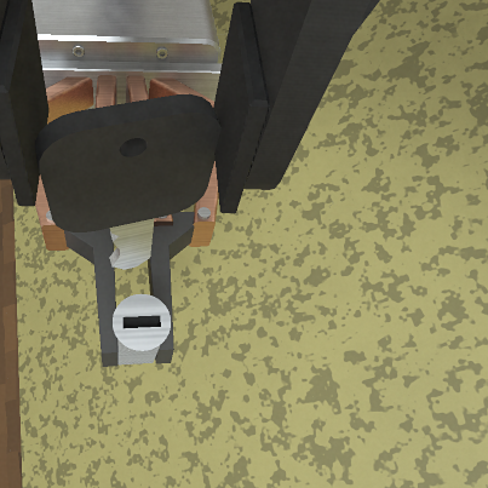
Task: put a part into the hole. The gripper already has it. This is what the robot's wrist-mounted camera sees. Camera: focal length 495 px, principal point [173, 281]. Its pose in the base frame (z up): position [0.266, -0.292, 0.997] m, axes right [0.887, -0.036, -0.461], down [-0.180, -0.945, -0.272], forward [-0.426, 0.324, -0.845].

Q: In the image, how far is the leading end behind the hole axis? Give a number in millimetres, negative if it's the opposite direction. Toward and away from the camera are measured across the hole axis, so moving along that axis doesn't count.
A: 7.6
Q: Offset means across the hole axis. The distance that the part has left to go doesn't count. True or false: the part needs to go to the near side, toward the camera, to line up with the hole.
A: True
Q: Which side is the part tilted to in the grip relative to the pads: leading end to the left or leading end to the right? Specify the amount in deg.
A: 0 degrees
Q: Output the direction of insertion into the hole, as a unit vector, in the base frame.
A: [-0.55, 0.00, -0.83]
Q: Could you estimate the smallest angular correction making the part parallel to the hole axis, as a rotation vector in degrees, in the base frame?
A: [3, 1, -2]
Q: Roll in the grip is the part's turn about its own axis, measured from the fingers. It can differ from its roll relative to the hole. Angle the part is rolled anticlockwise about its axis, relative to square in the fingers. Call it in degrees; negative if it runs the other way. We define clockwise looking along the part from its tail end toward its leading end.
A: 16
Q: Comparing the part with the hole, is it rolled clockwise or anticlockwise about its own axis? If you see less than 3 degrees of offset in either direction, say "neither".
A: anticlockwise
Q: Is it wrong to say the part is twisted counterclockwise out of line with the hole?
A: No
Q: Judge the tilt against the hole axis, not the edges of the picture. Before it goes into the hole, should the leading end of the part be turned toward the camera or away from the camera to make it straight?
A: away
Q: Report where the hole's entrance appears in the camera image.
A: [141, 321]
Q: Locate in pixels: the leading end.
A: [129, 263]
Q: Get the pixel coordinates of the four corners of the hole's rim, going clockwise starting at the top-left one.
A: [122, 317], [160, 315], [161, 326], [123, 328]
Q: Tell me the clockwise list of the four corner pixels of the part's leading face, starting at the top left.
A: [122, 260], [133, 258], [136, 266], [124, 269]
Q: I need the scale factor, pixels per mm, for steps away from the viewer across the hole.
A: 3.9
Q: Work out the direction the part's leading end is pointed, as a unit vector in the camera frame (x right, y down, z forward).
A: [-0.09, 0.39, 0.92]
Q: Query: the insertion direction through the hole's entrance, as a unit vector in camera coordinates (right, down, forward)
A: [-0.11, 0.33, 0.94]
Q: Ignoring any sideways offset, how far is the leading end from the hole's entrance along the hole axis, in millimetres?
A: Hard to tell from nearly end-on: roughly 16 to 30 mm. A look from the side would help.
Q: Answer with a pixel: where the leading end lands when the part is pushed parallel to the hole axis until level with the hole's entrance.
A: [127, 291]
